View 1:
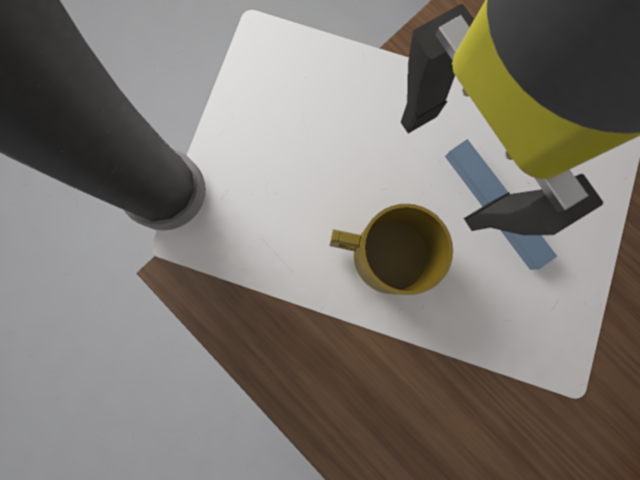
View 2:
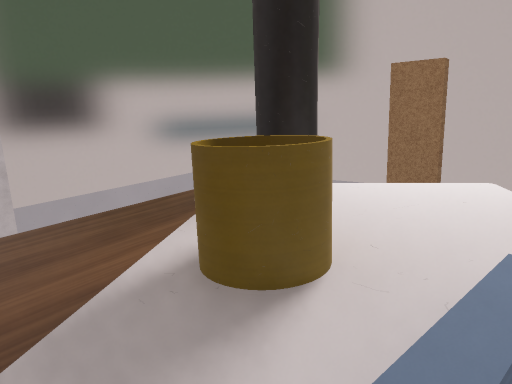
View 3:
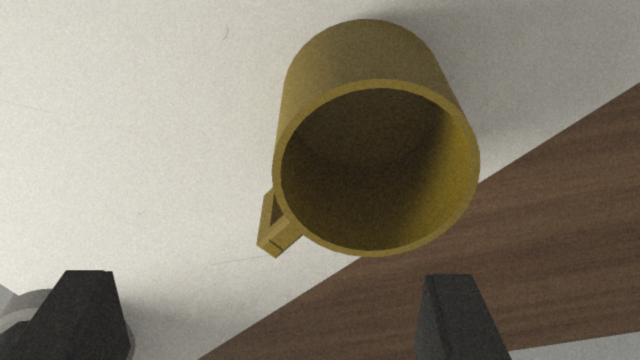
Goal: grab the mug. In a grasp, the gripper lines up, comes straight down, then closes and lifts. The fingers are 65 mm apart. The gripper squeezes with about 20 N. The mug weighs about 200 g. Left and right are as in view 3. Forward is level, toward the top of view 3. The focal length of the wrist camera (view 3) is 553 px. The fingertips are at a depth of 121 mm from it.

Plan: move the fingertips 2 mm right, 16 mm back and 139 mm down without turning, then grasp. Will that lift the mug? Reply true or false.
true
